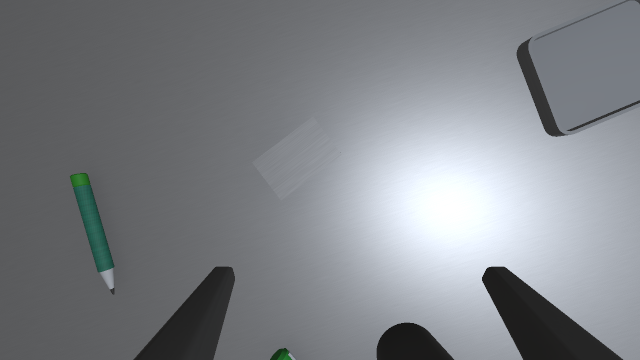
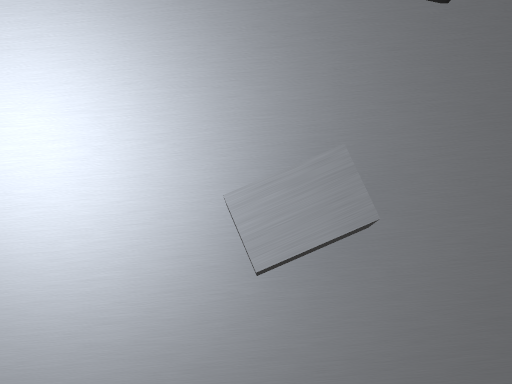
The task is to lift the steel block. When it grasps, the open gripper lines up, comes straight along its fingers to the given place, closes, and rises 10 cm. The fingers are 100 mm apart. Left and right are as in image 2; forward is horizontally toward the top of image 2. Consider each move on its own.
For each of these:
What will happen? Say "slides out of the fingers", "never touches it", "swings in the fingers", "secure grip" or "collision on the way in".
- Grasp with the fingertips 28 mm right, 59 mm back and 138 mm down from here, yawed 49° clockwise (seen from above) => collision on the way in
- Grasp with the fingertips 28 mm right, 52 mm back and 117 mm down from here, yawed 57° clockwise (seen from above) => secure grip
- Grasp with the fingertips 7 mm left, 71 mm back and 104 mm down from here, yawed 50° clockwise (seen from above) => secure grip
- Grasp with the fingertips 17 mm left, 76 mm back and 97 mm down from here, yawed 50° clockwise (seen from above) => never touches it
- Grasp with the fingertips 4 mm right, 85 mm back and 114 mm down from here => slides out of the fingers
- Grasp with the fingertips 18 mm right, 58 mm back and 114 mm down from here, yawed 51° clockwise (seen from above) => secure grip
